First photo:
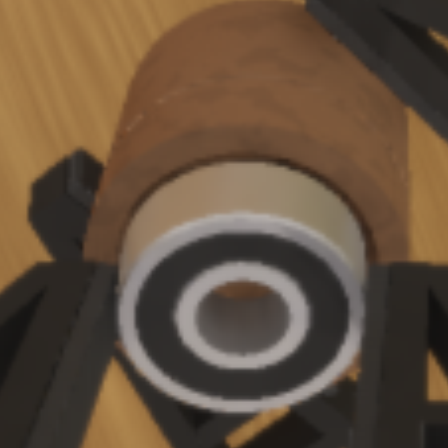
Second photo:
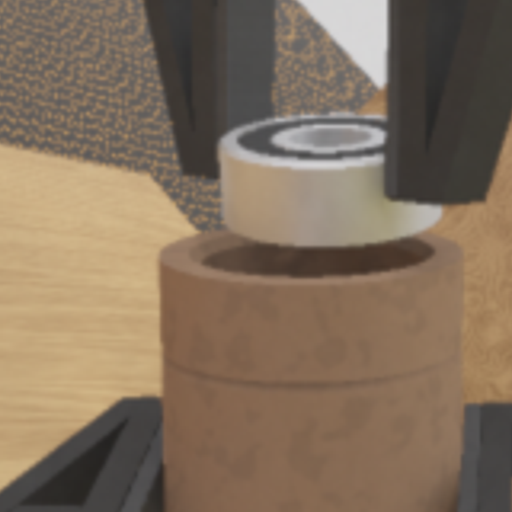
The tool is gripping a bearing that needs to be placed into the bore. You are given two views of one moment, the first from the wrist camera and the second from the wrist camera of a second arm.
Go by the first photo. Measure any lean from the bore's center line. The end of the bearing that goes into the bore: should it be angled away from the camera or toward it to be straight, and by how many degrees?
Away from the camera, 4.6°

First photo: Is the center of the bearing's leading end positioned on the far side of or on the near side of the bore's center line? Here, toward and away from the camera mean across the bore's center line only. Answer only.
Near side

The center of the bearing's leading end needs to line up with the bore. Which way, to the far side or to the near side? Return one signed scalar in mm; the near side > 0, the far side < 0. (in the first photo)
-2.2

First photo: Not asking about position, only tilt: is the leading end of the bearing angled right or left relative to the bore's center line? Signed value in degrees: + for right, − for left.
-3.7

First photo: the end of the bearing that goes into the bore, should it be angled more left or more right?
right
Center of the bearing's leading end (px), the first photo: (244, 262)
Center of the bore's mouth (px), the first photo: (247, 268)
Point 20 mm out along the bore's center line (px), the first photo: (225, 429)
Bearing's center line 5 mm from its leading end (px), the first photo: (243, 304)
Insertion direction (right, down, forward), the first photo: [-0.03, -0.42, 0.91]
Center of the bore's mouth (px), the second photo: (313, 250)
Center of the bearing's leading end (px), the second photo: (333, 214)
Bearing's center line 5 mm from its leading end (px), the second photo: (331, 155)
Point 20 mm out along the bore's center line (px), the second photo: (311, 5)
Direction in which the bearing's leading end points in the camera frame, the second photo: [0.00, 0.96, 0.29]
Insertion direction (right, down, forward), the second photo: [-0.02, 0.98, 0.19]
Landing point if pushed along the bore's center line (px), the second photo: (333, 246)
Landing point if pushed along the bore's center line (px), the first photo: (247, 243)
